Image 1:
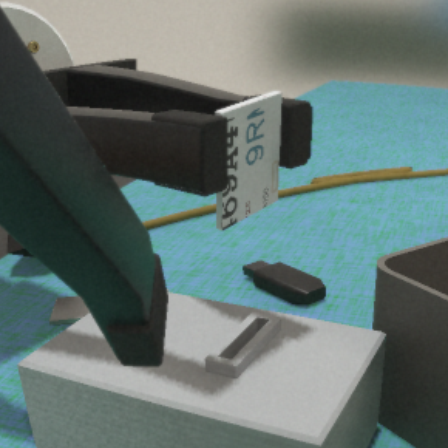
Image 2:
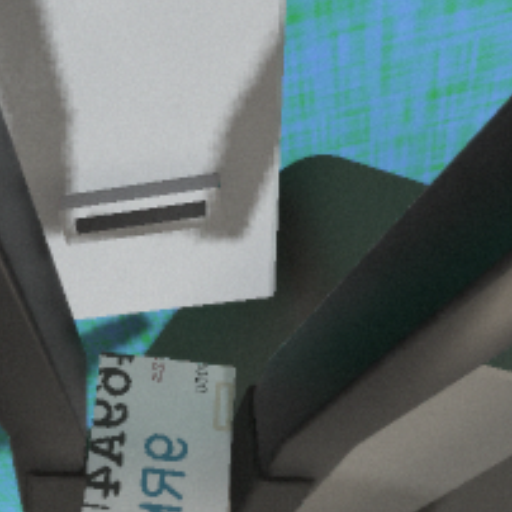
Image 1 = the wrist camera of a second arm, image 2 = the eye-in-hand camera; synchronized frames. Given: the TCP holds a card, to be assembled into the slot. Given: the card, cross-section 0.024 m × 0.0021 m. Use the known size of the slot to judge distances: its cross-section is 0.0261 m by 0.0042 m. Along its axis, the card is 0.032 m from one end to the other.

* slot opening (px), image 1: (245, 337)
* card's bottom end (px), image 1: (248, 214)
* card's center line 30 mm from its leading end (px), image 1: (250, 108)
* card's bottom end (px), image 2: (167, 361)
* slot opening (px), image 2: (140, 217)
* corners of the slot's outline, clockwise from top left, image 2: (73, 219), (206, 200), (206, 216), (77, 234)
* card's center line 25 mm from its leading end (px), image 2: (155, 491)
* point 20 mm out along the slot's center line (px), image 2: (142, 296)
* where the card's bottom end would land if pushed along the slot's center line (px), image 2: (160, 214)
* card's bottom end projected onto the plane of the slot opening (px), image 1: (250, 331)
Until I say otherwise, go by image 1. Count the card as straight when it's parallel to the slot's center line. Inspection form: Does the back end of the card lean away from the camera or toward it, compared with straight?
The back end leans 8.8° toward the camera.
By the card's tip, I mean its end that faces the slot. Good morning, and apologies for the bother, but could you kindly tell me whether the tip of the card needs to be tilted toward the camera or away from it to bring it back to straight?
Toward
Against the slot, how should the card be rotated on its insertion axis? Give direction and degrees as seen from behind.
Anticlockwise 13.4°
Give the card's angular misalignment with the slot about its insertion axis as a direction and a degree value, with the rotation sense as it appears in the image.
clockwise 13.4 deg
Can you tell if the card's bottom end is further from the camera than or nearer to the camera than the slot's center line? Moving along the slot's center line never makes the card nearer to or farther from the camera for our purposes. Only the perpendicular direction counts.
further
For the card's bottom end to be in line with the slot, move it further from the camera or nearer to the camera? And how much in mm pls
nearer, 3.6 mm
